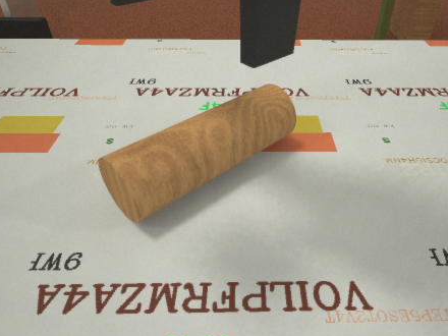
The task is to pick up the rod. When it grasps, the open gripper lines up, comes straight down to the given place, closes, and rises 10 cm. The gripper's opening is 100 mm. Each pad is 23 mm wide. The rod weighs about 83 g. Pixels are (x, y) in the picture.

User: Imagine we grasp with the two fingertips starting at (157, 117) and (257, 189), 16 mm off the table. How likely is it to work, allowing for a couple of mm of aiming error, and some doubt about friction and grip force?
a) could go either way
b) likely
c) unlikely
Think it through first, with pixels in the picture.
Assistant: Way in: clear.
The fingers overlap it by 22 mm from their tips.
Width at the pads: 38 mm
Once gripped, the pads press on it head-on.
Weight: about 83 g
Center of mass: (208, 144), 4 mm horizontally from the middle of where it's gripped
The pads can hold that.
Answer: b
